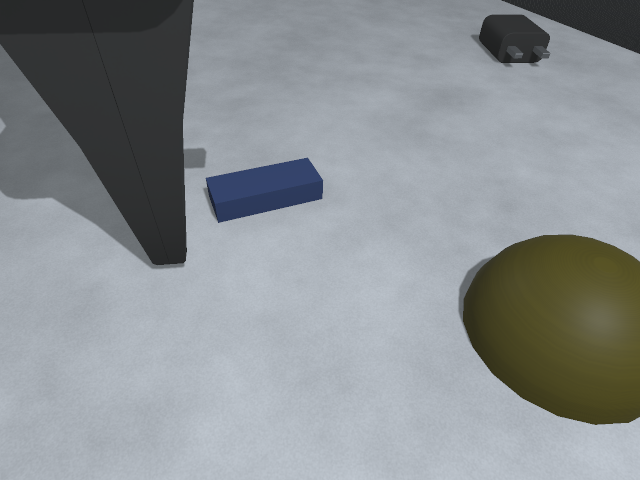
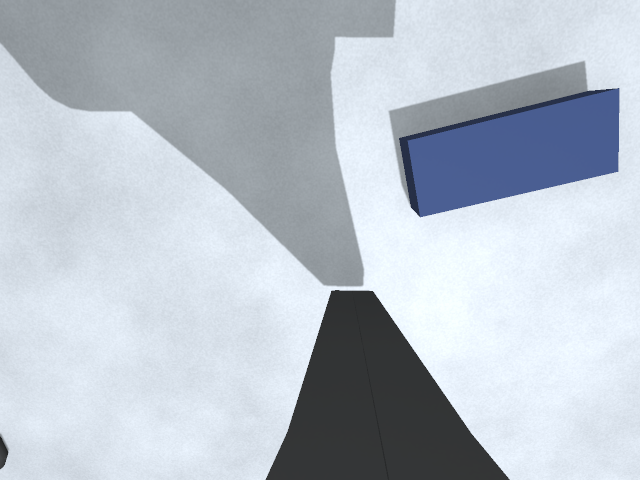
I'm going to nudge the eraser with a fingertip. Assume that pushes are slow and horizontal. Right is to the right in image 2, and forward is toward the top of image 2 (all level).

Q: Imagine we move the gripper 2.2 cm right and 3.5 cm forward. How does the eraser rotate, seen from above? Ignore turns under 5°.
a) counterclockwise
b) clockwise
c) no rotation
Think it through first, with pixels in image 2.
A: The push goes from (351, 296) to (431, 190).
In image 2, it goes mostly up.
The center of mass is at (504, 154).
The push's line passes left of the center of mass.
Pushing up, left of the center of mass, turns it clockwise.
Answer: b

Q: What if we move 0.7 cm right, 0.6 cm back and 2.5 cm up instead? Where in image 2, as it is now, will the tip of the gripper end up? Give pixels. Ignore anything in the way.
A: (383, 361)
